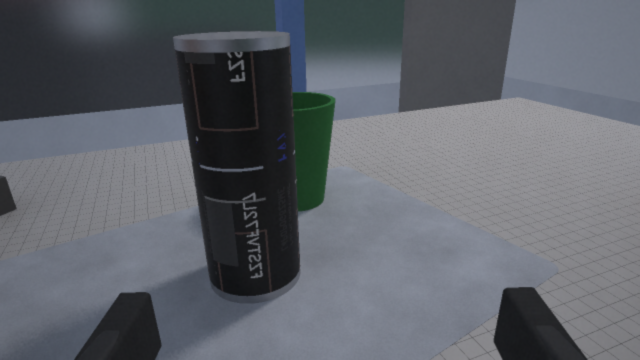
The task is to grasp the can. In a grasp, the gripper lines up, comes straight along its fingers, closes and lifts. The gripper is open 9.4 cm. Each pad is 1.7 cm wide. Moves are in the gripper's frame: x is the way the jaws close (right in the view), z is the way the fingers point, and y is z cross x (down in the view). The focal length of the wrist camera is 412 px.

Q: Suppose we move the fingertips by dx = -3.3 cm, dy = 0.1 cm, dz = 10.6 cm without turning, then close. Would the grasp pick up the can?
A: Yes.

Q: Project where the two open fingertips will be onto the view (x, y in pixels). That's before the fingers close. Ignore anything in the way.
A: (168, 175) and (350, 172)
